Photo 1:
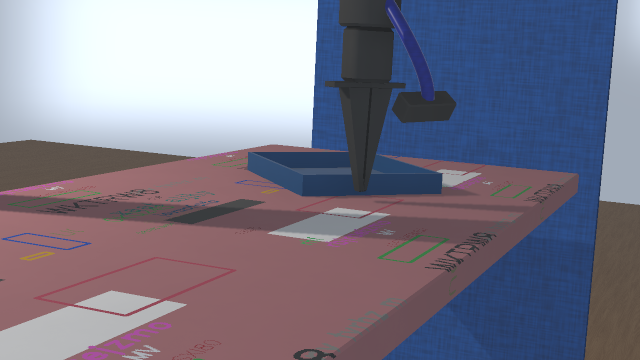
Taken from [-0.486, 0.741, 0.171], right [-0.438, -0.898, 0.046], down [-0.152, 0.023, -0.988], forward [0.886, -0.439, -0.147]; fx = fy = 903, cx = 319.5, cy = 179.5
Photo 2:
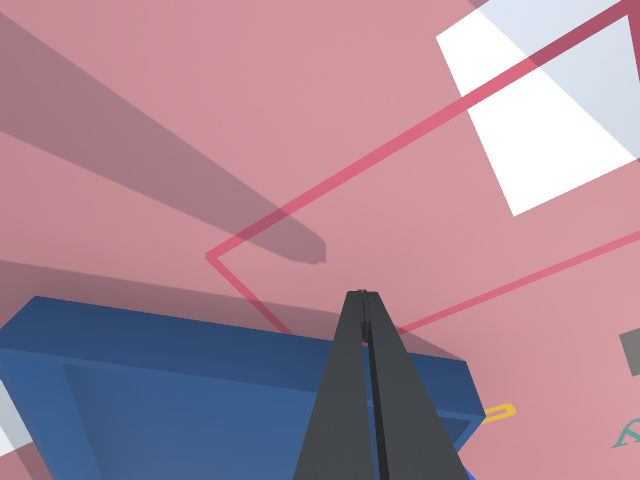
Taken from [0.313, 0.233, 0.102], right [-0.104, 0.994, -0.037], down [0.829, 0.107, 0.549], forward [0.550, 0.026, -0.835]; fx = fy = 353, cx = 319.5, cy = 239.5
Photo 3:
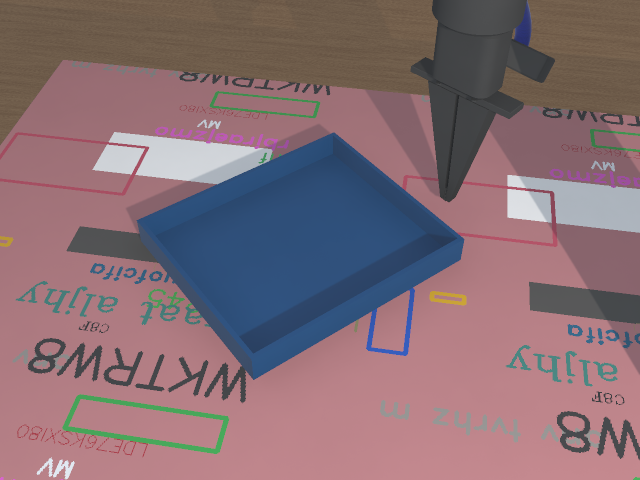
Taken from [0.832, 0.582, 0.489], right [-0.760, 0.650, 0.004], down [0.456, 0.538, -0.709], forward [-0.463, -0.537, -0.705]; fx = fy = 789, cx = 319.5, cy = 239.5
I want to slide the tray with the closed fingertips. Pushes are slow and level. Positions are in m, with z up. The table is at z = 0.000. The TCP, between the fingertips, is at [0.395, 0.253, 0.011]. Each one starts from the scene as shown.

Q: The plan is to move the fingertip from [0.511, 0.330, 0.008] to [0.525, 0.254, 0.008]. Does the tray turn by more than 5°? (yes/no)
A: no

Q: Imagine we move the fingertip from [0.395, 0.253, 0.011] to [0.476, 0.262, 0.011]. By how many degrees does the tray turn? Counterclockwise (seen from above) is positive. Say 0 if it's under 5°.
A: -11

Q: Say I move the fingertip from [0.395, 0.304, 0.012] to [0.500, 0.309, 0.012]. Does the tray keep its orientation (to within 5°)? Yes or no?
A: No
